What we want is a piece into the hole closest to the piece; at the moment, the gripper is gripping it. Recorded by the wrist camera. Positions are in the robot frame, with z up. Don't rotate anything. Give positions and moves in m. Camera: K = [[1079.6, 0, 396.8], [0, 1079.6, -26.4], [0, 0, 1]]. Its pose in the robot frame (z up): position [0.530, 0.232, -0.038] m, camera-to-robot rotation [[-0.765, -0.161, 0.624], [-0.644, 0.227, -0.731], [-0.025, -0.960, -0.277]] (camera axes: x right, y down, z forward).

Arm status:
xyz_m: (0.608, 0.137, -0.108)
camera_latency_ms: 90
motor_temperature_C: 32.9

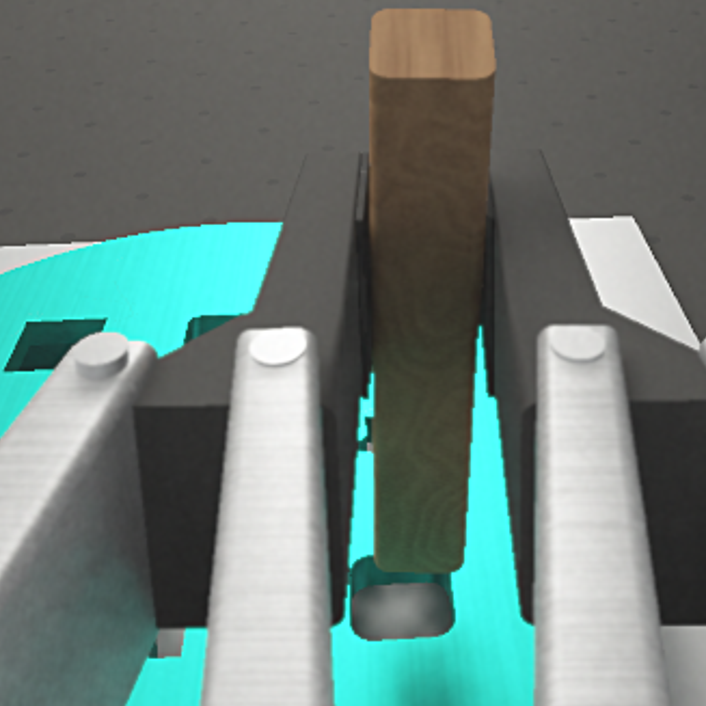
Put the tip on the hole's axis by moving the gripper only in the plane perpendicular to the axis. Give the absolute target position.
(0.609, 0.140, -0.108)

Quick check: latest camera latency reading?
90 ms
